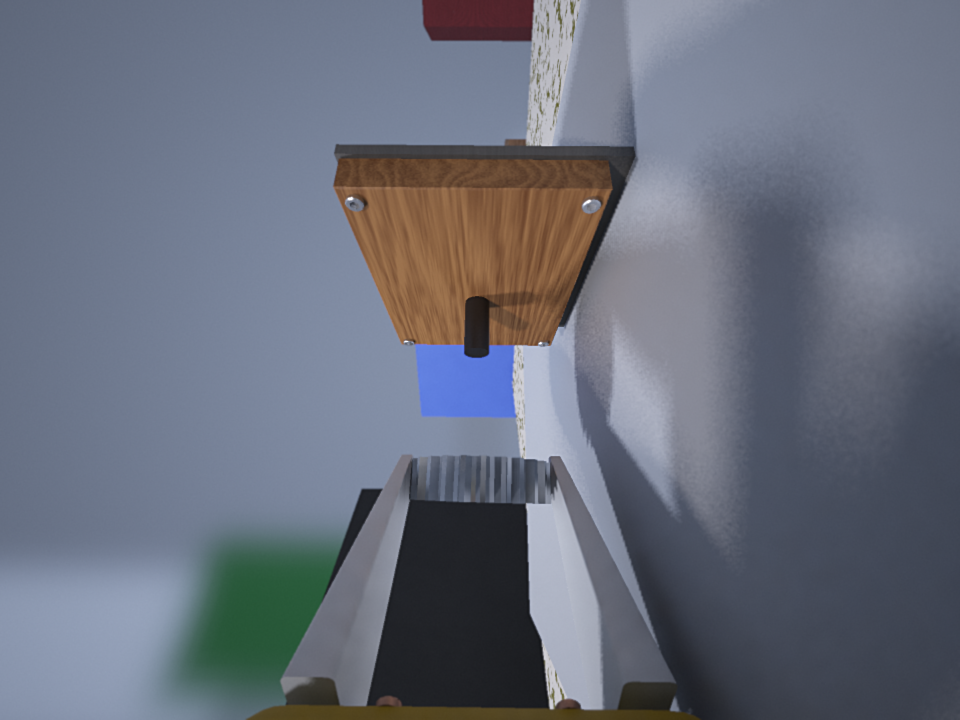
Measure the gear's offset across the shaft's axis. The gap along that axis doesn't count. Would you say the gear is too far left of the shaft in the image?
No
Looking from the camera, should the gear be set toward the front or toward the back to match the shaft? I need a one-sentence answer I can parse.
It should be set toward the front.
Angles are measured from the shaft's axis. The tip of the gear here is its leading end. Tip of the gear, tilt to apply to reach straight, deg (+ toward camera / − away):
-4°
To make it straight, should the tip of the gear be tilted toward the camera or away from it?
The tip should be tilted 4° away from the camera.
